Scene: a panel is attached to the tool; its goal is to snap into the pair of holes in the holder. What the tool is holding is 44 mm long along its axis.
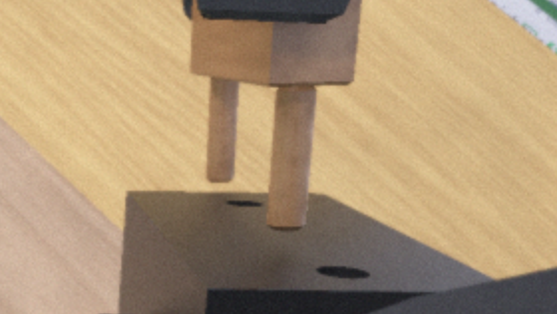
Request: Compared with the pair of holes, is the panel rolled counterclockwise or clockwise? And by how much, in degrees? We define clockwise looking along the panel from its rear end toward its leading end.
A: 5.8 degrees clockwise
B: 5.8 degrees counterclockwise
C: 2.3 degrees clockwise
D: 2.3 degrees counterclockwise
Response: C
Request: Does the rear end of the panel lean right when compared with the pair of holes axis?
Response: no
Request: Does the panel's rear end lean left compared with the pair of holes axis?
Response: yes
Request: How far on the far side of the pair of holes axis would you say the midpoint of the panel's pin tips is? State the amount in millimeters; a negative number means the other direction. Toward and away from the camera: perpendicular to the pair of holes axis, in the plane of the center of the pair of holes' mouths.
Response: 12
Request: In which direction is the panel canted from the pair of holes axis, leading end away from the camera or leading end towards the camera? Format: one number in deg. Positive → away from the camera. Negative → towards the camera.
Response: -0.3
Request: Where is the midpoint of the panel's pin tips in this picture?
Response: [247, 201]
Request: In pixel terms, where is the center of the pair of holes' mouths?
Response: [285, 232]
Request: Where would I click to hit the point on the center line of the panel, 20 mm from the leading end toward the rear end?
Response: [257, 43]
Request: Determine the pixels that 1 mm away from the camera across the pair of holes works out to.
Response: 1.6
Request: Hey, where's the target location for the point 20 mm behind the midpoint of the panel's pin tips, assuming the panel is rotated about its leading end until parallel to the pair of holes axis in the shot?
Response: [266, 43]
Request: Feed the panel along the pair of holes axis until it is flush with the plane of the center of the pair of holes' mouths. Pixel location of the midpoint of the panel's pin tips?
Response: [246, 211]
